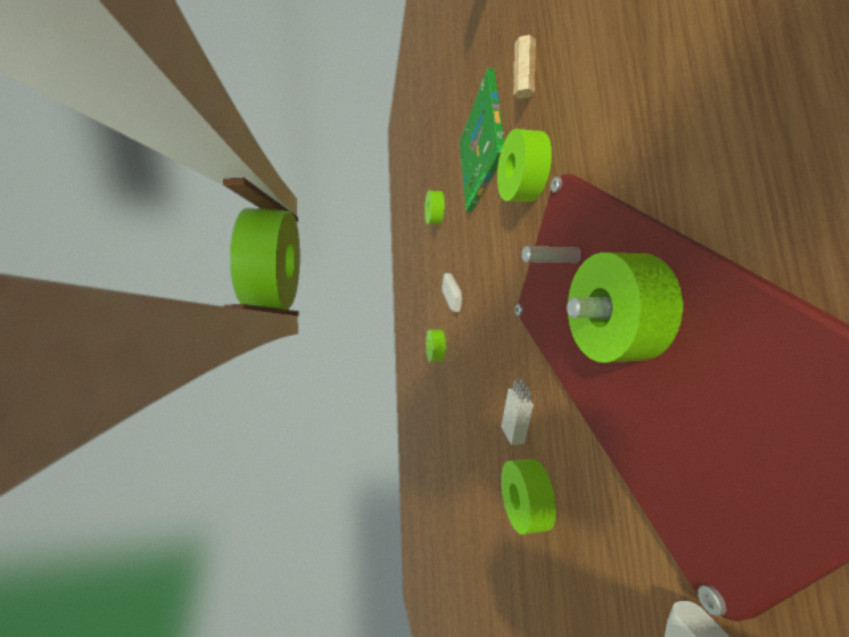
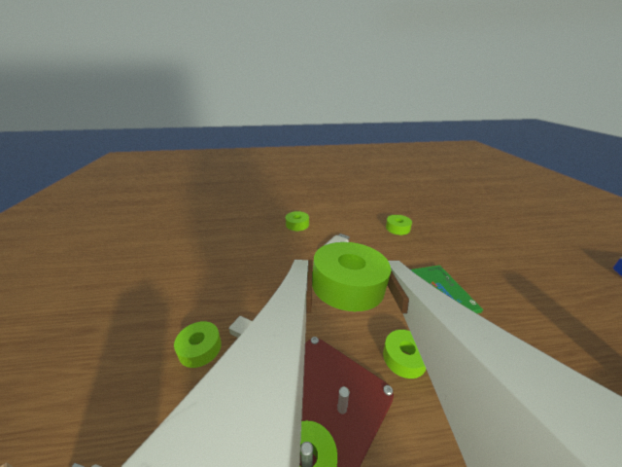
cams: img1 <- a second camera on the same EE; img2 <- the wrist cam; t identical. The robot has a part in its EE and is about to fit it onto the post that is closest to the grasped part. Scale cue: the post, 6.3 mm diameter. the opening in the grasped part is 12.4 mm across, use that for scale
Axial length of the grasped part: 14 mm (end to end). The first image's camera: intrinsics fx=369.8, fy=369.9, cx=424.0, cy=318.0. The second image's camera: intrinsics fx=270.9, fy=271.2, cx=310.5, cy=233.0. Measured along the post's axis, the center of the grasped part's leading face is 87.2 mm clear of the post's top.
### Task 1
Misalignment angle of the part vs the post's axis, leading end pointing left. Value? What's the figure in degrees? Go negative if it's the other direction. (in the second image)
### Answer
3
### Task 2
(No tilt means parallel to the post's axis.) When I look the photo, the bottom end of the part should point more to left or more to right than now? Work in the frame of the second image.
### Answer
right
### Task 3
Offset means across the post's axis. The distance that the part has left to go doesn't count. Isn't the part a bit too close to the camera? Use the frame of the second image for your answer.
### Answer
No
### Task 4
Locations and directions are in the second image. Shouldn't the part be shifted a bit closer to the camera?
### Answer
Yes
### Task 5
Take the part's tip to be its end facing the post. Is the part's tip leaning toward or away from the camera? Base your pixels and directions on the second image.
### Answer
It's leaning toward the camera.
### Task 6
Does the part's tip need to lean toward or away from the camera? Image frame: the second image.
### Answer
It needs to lean away from the camera.
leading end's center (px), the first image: (290, 261)
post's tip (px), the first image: (524, 254)
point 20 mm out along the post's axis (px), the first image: (475, 253)
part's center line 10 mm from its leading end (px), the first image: (260, 259)
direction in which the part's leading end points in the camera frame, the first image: [0.99, 0.06, 0.13]
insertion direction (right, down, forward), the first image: [0.98, -0.01, 0.19]
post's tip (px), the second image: (344, 391)
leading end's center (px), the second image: (347, 285)
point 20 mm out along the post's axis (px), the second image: (346, 373)
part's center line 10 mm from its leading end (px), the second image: (350, 267)
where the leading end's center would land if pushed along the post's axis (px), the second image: (338, 387)
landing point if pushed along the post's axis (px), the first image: (521, 265)
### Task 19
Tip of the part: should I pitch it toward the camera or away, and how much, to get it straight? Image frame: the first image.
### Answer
Away, 4°
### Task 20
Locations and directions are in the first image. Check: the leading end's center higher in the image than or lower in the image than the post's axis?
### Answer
lower
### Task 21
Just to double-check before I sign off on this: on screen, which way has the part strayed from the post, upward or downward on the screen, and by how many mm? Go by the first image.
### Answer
Downward, 4.3 mm
